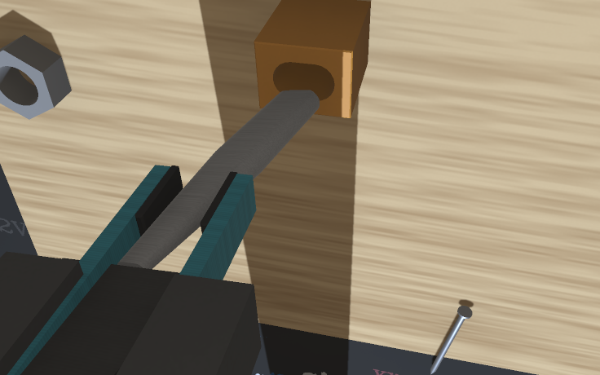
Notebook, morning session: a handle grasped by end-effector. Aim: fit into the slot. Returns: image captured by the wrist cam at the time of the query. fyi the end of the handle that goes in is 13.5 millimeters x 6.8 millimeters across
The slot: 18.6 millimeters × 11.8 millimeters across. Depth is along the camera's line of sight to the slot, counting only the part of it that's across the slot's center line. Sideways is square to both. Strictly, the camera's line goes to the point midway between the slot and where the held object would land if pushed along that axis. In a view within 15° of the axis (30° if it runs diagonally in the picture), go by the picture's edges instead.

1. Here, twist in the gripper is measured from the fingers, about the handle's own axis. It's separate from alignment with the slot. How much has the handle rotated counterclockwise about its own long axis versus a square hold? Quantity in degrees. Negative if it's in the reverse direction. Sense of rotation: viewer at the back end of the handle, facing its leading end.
8
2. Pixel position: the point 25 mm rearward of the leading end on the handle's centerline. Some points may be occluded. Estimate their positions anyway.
(268, 131)
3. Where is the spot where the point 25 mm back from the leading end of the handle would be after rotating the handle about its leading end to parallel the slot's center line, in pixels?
(282, 143)
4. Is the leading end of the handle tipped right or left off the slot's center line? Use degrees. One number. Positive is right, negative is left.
11
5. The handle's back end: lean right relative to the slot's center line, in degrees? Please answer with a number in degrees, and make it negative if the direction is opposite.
-11
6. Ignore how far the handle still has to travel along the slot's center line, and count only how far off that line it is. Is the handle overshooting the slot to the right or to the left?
right
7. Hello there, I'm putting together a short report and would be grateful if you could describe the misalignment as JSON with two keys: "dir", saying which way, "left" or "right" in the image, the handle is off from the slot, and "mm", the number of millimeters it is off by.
{"dir": "right", "mm": 1.7}
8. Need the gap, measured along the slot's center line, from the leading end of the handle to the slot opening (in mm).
1.2
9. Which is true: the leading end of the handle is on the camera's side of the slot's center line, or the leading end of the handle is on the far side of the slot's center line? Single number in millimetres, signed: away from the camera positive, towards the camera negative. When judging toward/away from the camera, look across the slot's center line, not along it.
3.8
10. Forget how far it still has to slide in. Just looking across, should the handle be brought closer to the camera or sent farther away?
closer
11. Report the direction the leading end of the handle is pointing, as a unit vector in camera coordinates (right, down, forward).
[0.32, -0.54, 0.78]
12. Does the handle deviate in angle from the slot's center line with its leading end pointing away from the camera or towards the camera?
Away
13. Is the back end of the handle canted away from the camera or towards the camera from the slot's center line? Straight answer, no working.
Towards
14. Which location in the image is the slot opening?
(303, 81)
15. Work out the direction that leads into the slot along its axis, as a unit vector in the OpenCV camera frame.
[0.18, -0.65, 0.74]
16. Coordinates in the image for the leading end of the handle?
(303, 96)
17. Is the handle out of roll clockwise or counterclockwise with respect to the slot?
Counterclockwise
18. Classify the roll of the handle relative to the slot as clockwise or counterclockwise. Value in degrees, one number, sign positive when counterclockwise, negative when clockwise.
10
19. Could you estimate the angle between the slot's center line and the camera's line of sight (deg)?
31
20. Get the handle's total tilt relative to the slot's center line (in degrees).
11
